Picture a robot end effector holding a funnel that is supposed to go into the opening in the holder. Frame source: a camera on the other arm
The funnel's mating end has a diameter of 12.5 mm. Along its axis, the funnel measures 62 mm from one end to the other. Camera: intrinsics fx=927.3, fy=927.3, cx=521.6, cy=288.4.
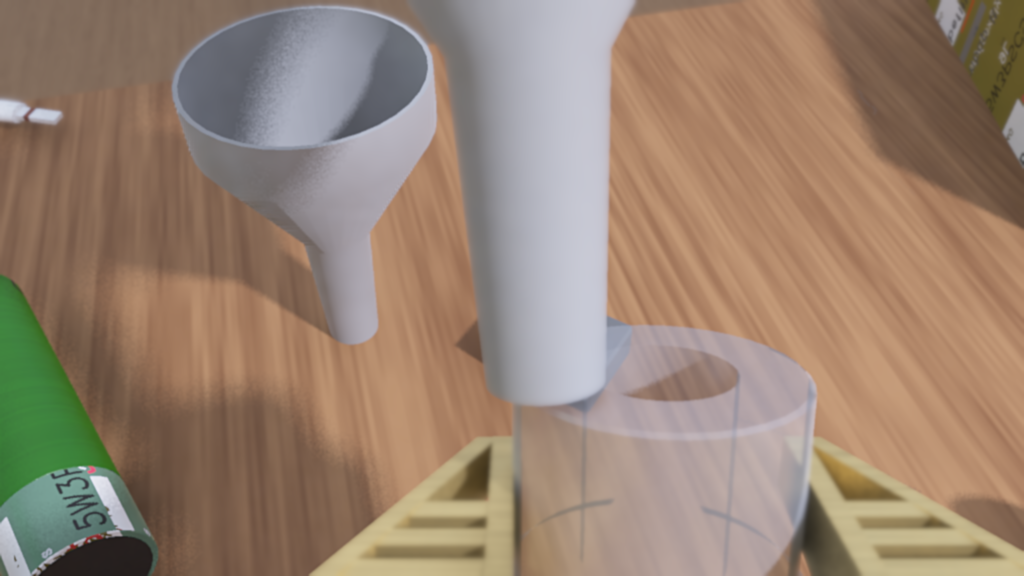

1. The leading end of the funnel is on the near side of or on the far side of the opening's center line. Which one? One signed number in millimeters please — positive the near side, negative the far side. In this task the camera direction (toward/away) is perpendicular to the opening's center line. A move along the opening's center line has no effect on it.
5
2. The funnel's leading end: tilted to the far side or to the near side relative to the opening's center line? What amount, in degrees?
far side, 1 degree
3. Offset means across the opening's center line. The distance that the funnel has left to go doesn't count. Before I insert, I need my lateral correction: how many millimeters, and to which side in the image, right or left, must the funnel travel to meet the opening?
10 mm, right
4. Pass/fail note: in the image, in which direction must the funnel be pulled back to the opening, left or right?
Right
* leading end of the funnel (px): [545, 380]
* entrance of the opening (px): [661, 371]
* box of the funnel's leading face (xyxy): [486, 358, 604, 405]
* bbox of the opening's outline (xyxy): [584, 345, 739, 401]
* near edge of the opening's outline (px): [665, 401]
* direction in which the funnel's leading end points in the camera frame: [0.06, 0.95, 0.30]
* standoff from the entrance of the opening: 1 mm
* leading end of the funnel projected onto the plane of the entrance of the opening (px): [545, 387]
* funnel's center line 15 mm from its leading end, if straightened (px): [546, 204]
